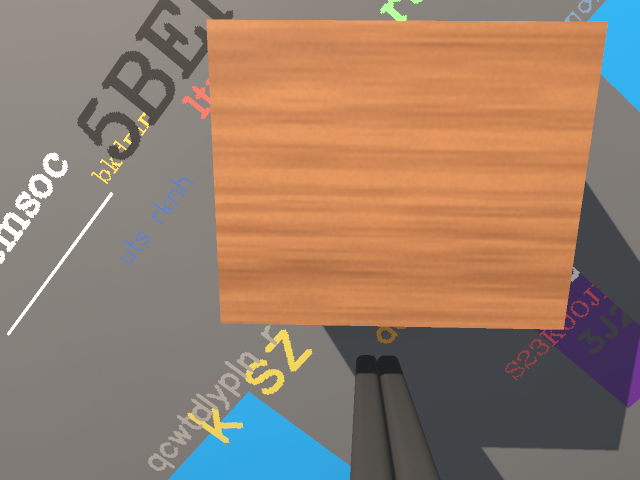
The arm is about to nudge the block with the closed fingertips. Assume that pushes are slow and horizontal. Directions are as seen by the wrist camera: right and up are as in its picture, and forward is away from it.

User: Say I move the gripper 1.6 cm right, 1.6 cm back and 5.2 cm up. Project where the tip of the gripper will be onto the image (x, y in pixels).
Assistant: [458, 153]

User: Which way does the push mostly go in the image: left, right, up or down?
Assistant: up

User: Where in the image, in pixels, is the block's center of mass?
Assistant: [382, 159]

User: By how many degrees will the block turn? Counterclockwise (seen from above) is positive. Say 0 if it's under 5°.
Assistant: 29
